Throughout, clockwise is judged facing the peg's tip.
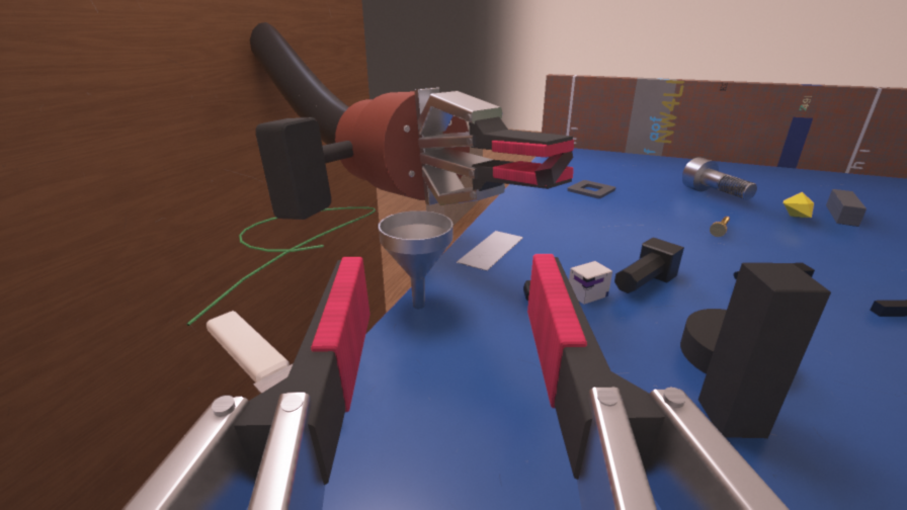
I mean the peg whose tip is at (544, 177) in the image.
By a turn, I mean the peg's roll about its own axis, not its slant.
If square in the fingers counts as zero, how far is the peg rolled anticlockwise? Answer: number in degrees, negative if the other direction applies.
11
